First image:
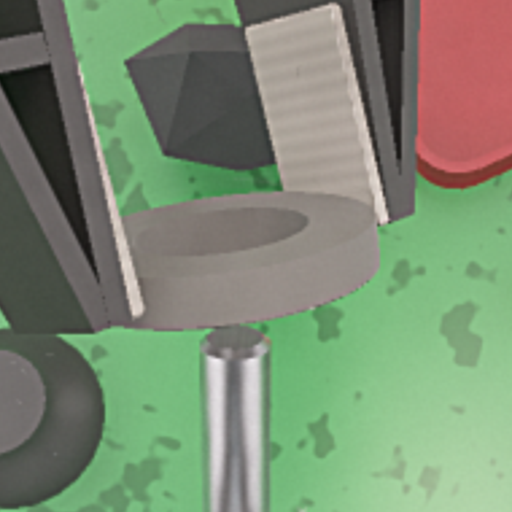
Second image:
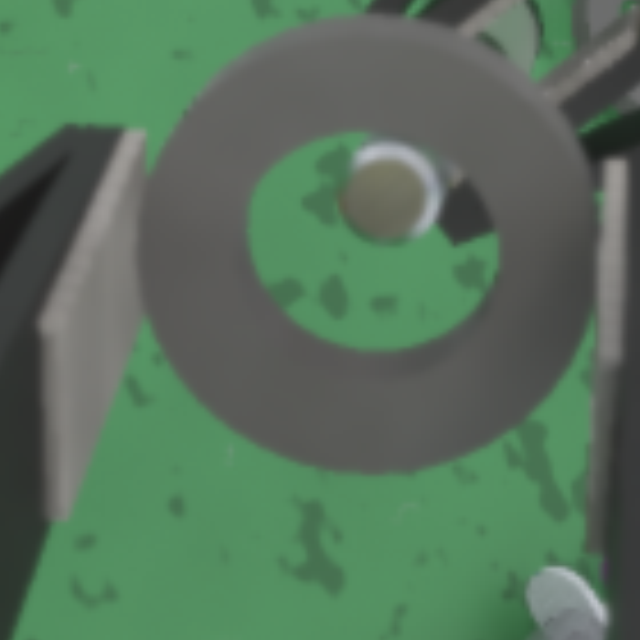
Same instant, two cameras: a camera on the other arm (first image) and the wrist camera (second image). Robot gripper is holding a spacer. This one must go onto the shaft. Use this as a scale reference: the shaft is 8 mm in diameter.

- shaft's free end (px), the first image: (235, 337)
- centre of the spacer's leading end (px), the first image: (228, 279)
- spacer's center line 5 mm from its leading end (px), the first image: (222, 234)
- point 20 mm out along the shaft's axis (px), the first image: (233, 162)
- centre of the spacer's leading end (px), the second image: (375, 229)
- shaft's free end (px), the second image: (386, 197)
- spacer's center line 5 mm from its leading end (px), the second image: (367, 256)
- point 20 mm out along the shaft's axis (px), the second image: (352, 257)
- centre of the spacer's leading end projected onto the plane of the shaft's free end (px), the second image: (386, 211)
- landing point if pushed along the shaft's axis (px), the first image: (228, 334)
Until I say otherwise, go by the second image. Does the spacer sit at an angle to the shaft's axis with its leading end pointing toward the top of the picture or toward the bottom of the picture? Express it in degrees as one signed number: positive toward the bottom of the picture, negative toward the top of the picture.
-9
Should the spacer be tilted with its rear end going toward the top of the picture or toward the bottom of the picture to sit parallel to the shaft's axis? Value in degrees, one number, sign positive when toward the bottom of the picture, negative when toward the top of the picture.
-9
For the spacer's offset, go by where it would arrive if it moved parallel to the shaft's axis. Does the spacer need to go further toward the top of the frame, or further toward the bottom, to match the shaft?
Further toward the top
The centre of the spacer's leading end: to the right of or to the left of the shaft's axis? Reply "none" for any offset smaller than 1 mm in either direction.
none
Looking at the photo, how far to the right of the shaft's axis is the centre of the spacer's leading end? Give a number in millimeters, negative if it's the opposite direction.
-0.1
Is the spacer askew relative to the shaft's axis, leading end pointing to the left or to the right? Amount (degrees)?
0 degrees
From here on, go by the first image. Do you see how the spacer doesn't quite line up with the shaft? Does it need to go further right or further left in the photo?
It needs to go further right.
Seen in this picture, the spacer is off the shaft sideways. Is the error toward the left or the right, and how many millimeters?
Toward the left, 0.7 mm
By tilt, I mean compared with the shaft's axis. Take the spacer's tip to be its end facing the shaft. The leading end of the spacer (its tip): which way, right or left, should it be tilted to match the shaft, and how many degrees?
Left, 7°
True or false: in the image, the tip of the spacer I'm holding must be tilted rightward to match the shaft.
False
